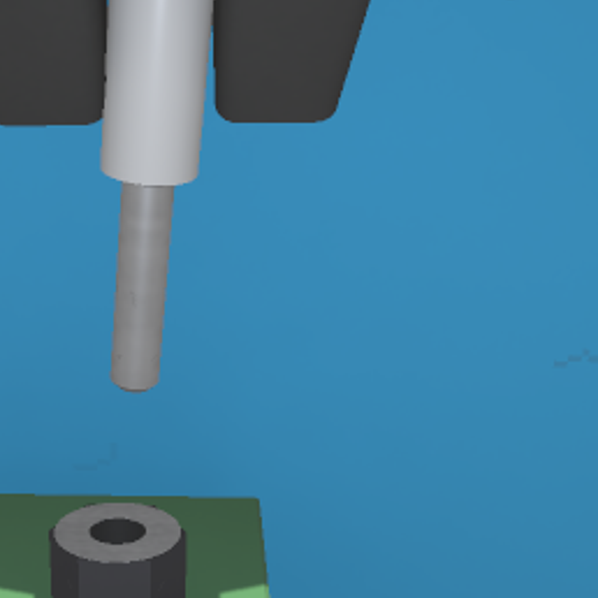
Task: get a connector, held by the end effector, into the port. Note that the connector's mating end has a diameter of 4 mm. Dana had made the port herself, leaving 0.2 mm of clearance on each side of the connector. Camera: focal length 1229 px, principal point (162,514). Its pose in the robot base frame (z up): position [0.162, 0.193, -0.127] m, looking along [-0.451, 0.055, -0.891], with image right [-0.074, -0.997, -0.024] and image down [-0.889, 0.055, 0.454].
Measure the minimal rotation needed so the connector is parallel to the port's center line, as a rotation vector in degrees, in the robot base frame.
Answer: [0, 6, 4]
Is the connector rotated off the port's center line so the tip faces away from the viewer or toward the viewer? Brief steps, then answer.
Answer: If it were straight, the connector would be seen about 69° from end-on
It's seen about 63° from end-on
Its back end leans 69 - 63 = 6° toward the viewer, so its tip points away from the viewer
Final answer: Away
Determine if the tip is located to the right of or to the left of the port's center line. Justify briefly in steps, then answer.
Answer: Tip at (134,384), port at (117,531)
Gap along the axis ≈ 7.7 mm
Pushed straight in, it lands at (134,469)
Its miss has a component of 17.4 px to the right
Scale that way ≈ 12.26 px/mm
Offset = 17.4 / 12.26 = 1.4 mm
Final answer: Right
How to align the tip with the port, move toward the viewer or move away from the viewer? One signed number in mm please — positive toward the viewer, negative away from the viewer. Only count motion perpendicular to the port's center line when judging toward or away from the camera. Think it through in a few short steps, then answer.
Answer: Tip at (134,384), port at (117,531)
Gap along the axis ≈ 7.7 mm
Pushed straight in, it lands at (134,469)
Its miss has a component of 61.8 px away from the viewer
Scale that way ≈ 5.42 px/mm
Offset = 61.8 / 5.42 = 11.4 mm
Final answer: 11.4
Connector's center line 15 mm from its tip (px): (146,209)
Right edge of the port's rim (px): (146,531)
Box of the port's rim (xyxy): [88, 518, 146, 544]
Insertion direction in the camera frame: [0.00, 0.89, 0.45]
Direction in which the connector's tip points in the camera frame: [-0.08, 0.84, 0.54]
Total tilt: 7°
